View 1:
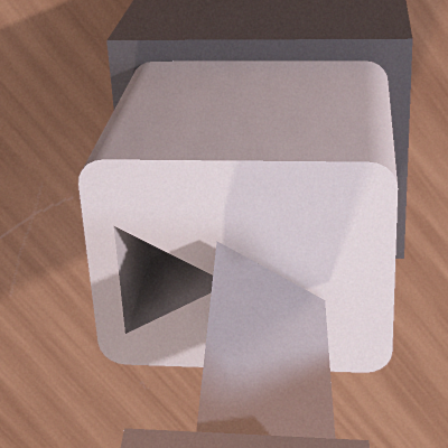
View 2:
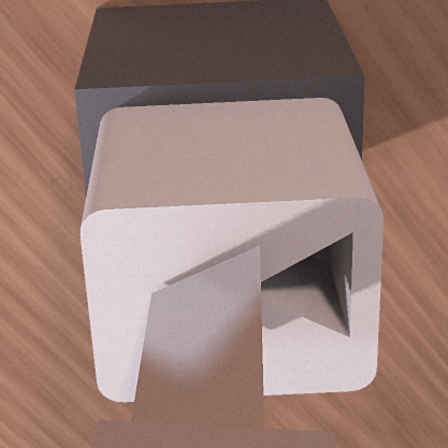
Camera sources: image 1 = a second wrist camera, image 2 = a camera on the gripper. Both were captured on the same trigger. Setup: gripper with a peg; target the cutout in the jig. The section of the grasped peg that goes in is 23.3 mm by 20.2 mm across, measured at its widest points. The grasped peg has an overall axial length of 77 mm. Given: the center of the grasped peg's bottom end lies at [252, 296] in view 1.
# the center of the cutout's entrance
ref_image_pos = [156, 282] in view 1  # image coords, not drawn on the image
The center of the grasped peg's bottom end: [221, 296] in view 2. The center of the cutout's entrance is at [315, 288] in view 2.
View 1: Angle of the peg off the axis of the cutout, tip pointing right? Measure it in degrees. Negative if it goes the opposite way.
-3.6
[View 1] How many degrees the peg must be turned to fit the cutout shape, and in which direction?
3.9° counterclockwise
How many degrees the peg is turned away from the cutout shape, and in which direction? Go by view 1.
3.9° clockwise
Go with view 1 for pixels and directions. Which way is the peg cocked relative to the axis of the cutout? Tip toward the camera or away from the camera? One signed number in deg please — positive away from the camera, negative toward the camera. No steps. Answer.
0.8
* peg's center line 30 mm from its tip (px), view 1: [247, 404]
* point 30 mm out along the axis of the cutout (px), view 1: [123, 384]
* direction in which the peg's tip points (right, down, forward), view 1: [0.04, -0.44, 0.90]
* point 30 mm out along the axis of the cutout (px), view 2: [339, 387]
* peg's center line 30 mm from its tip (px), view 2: [217, 398]
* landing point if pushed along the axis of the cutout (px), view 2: [221, 288]
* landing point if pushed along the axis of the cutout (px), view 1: [253, 288]
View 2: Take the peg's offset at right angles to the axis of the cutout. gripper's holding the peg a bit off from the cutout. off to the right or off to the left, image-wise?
to the left
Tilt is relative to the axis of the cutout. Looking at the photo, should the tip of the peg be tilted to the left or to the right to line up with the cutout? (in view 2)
To the left.
